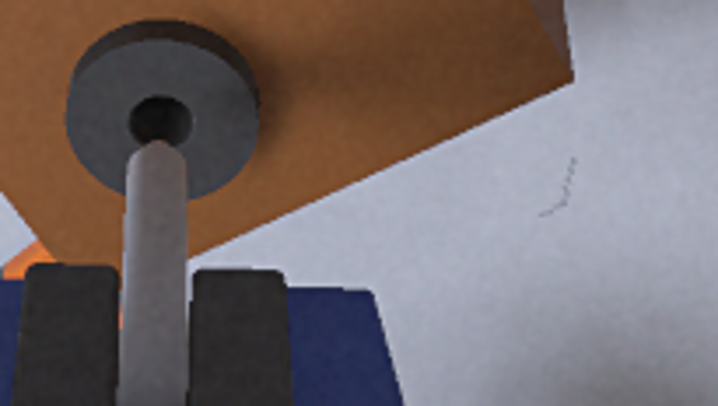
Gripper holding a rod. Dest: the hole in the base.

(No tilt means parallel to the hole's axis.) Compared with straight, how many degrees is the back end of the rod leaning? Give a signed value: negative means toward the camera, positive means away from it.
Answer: -5°

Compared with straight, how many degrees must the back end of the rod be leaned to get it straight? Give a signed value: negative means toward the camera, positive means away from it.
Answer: +5°

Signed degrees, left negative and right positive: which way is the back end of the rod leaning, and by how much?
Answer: +2°

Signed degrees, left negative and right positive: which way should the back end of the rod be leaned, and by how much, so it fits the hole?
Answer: -2°

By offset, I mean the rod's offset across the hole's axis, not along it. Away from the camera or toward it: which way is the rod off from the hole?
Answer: toward

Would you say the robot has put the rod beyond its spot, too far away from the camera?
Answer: No
